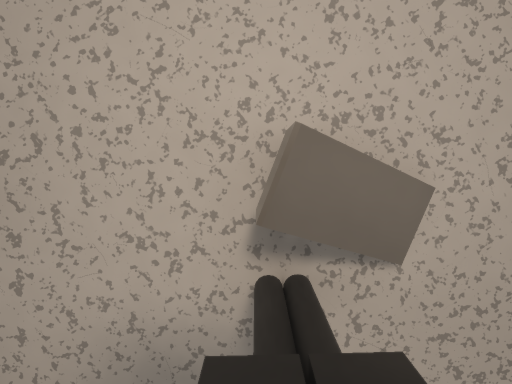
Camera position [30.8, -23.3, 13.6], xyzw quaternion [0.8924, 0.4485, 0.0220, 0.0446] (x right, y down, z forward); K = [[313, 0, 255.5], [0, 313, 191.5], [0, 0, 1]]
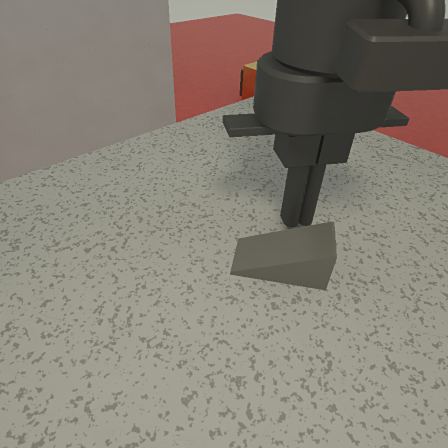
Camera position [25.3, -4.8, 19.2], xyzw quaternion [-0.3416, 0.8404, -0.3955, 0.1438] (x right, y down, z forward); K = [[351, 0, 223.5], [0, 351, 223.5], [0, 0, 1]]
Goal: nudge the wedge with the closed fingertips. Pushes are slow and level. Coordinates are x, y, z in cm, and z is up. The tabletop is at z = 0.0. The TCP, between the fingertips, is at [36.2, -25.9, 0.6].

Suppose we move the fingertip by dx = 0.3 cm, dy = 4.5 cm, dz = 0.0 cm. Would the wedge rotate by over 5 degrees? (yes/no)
yes

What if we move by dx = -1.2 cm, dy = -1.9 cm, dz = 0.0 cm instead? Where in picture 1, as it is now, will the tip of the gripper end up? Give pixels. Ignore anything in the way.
[230, 299]

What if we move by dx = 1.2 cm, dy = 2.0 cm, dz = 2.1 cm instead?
[352, 317]
